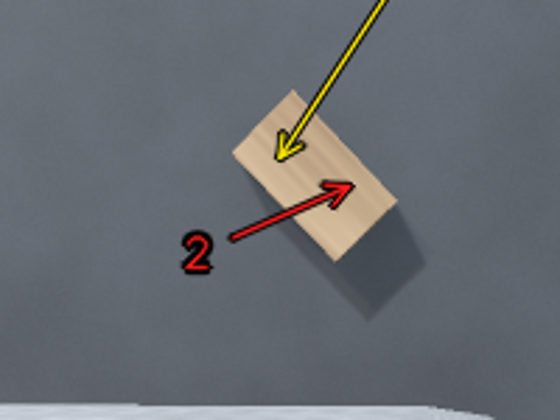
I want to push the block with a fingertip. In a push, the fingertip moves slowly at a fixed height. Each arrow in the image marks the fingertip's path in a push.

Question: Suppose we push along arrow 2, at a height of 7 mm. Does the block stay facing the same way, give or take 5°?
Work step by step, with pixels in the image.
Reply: The push goes from (232, 237) to (349, 186).
In the image, it goes mostly right.
The center of mass is at (315, 179).
The push's line passes below the center of mass.
Pushing right, below the center of mass, turns it counterclockwise.
Answer: No.
